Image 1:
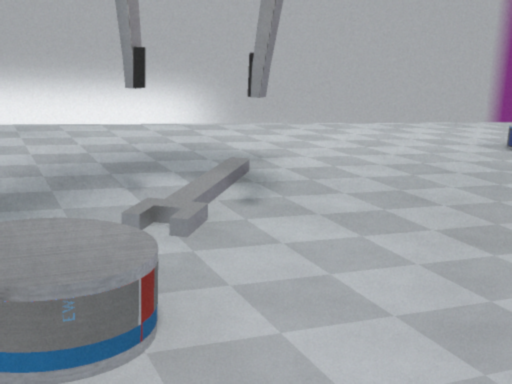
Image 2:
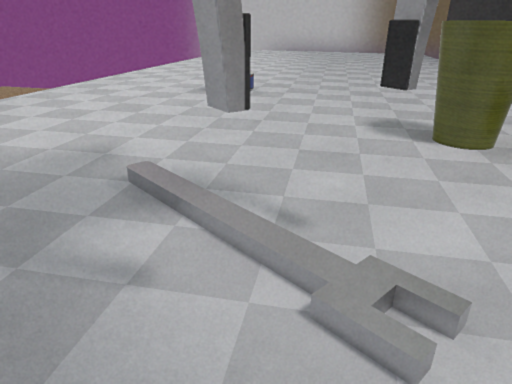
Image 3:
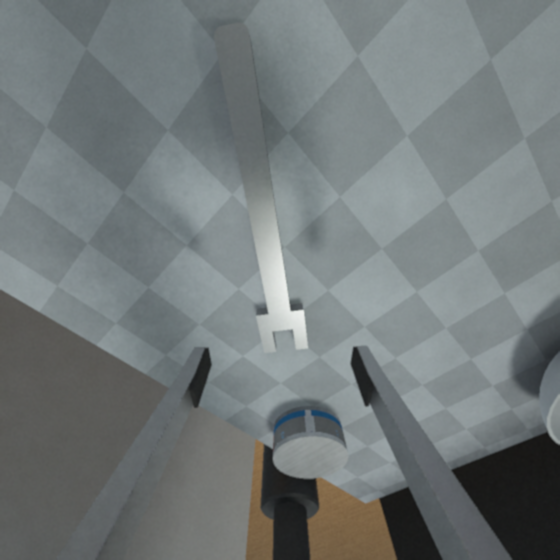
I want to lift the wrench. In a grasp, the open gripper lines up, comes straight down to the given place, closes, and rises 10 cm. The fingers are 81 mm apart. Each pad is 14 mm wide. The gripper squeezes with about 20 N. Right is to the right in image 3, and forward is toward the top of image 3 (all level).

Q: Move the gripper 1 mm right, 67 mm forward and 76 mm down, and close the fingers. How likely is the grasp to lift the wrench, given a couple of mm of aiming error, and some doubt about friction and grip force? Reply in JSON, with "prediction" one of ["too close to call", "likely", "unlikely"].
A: {"prediction": "likely"}

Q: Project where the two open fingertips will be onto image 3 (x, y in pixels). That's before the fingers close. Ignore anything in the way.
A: (226, 211) and (337, 210)
